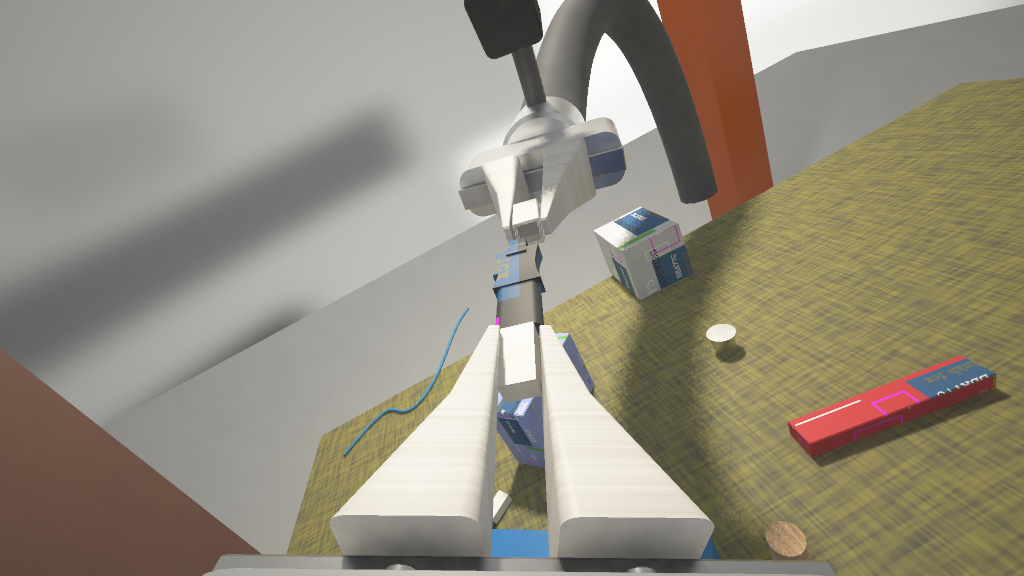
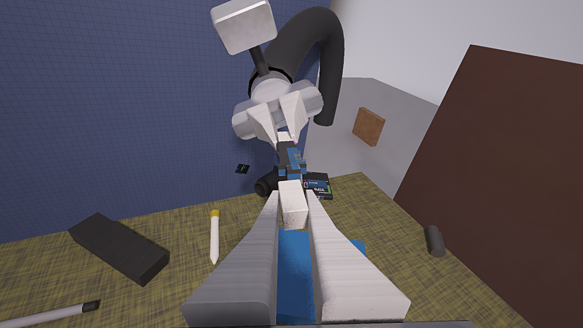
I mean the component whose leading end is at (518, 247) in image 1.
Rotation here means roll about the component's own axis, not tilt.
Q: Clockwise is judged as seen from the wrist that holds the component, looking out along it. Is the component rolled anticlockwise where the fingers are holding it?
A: yes

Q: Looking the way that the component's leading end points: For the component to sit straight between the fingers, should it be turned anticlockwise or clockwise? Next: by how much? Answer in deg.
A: 17 degrees clockwise

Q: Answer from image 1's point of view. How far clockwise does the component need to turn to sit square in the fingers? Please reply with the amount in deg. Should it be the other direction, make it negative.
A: 17
